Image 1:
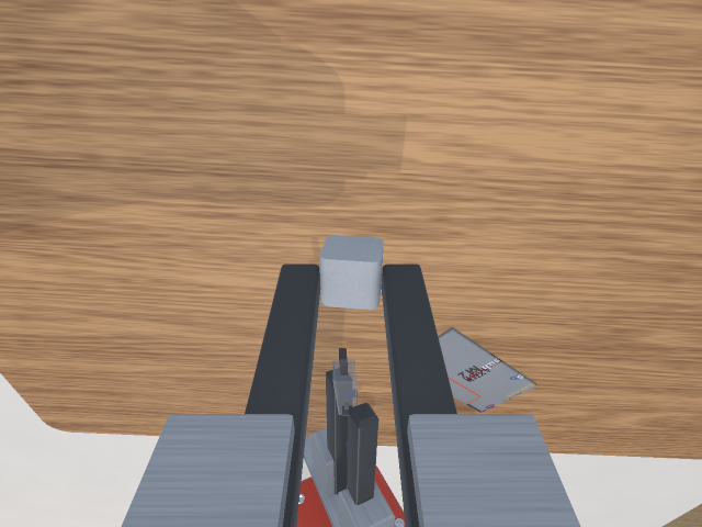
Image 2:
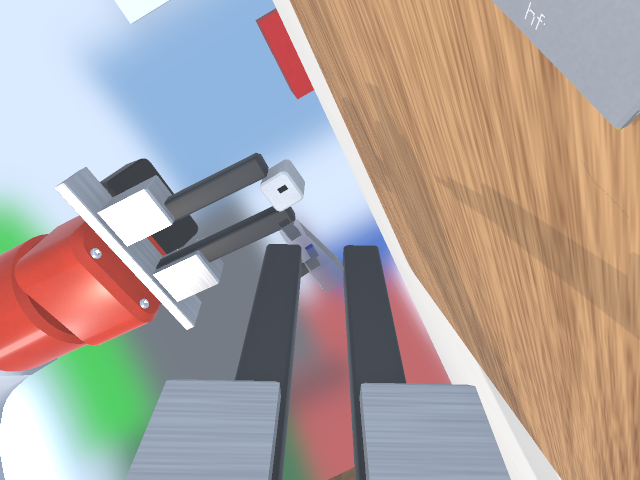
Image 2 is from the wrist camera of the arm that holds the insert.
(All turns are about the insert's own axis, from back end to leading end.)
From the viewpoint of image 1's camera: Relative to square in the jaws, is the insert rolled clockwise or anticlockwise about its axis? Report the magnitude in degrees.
Clockwise, 27.8°
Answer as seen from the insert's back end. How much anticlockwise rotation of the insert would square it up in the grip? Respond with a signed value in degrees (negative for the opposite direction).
-27.8
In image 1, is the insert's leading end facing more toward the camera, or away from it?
Toward
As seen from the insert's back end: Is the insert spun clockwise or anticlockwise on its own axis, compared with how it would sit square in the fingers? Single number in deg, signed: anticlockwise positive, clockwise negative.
27.8
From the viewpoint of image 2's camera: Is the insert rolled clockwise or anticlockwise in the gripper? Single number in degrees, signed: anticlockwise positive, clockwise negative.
27.8
